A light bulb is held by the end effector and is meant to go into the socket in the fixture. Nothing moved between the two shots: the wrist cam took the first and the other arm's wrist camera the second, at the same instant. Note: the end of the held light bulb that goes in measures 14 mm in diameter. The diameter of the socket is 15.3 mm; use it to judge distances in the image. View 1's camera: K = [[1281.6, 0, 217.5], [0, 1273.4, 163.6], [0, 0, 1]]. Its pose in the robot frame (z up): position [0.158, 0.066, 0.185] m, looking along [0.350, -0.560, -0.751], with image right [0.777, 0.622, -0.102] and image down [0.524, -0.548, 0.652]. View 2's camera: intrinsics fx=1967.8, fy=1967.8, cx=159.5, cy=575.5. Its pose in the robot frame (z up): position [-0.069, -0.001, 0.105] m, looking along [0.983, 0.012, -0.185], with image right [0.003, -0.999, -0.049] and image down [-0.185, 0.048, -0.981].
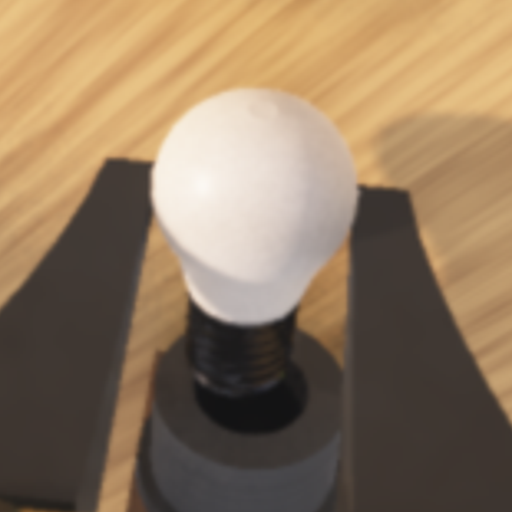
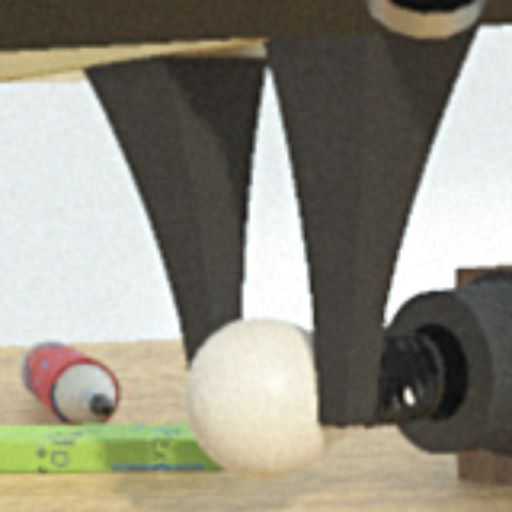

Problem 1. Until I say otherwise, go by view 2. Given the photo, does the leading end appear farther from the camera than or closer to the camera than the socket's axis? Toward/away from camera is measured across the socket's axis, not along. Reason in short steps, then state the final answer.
View 2: leading end at (415, 376), socket at (434, 372)
View 1: leading end at (237, 356), socket at (251, 388)
Let g be the gap along the axis, d the offset away from view 2's camera, and s the offset downward in view 2
s ≈ 0.2 mm
In view 2 it looks 2.9 mm out along the axis: 0.74 g + 0.68 d = 2.9
In view 1 it looks -2.3 mm across the axis (right is positive): 0.99 d - 0.13 s = -2.3
Solving: g = 6.0 mm, d = -2.3 mm
=> Closer

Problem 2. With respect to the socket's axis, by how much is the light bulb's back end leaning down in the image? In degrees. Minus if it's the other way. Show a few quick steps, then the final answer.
Leading end at (415, 376)
30 mm back along its center line: (259, 398)
If it were straight, that would be at (259, 394)
The difference has a component of 3.5 px down in the image
At about 6.99 px/mm, that's 3.5 / 6.99 = 0.5 mm
Its back end leans asin(0.5 / 30) = 1° that way, so its leading end points up in the image
=> 1
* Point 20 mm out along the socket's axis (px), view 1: (263, 284)
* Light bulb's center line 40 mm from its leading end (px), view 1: (262, 113)
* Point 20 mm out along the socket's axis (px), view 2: (335, 384)
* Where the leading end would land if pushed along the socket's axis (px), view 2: (444, 372)
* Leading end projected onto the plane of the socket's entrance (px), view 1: (234, 386)
